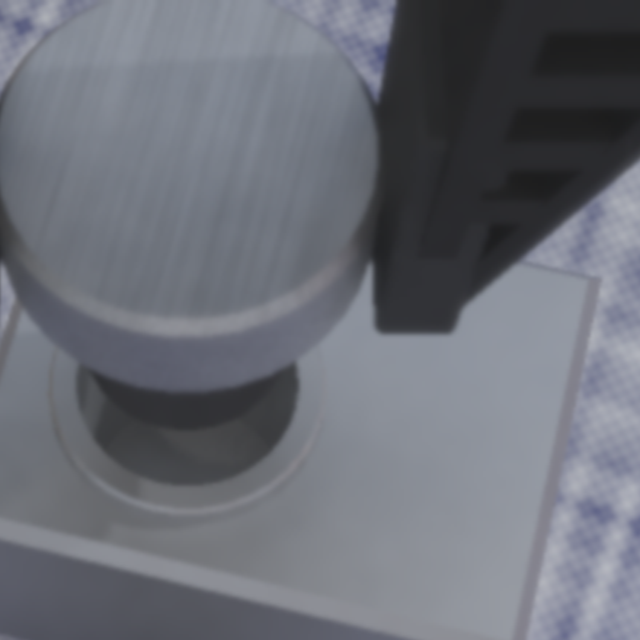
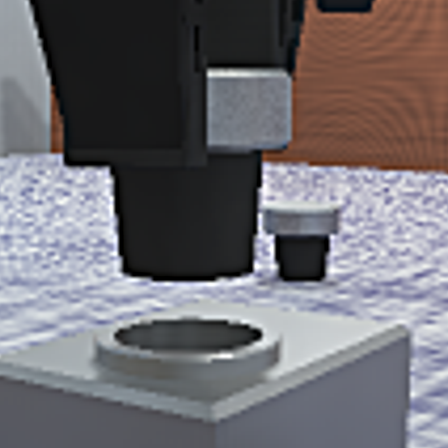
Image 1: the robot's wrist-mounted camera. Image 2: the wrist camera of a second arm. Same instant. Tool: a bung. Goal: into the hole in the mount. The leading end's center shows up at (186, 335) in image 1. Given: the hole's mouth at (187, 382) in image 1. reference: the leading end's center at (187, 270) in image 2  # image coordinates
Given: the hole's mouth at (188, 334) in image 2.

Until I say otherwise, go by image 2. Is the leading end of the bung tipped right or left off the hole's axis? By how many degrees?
0 degrees

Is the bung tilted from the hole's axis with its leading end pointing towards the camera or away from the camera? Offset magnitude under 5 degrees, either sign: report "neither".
neither
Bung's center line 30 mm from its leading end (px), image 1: (186, 157)
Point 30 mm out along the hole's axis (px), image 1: (187, 228)
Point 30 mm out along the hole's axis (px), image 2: (186, 147)
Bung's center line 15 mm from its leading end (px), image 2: (186, 176)
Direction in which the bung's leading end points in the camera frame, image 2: [0.02, 0.99, 0.16]
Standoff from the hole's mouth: 10.6 mm
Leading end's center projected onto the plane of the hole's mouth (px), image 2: (187, 334)
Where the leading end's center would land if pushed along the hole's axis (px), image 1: (186, 382)
